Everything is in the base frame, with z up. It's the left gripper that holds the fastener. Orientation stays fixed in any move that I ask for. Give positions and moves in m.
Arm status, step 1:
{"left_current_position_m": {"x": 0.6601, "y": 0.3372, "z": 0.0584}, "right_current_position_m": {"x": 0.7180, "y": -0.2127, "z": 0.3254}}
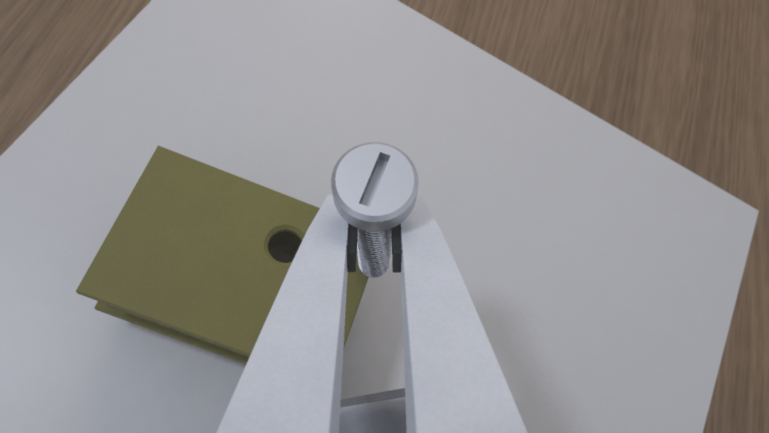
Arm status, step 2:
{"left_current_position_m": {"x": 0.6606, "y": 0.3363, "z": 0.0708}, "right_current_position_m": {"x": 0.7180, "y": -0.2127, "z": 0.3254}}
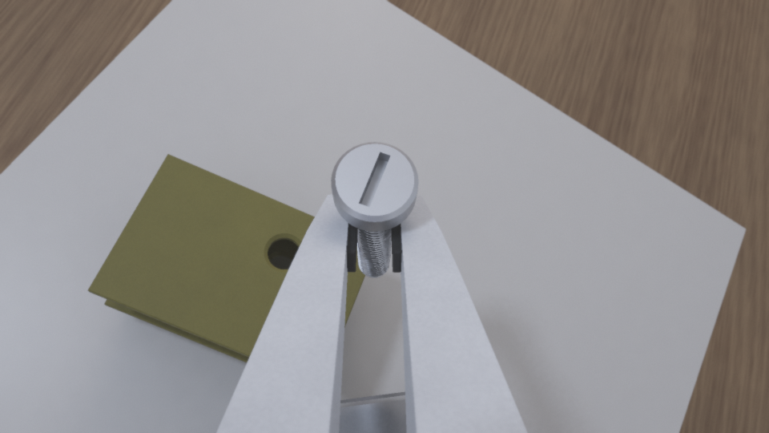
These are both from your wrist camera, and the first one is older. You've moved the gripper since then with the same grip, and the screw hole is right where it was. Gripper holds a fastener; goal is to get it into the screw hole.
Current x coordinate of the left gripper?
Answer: 0.6606

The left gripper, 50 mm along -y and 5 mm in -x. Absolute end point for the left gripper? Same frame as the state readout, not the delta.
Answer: {"x": 0.6556, "y": 0.2863, "z": 0.0708}
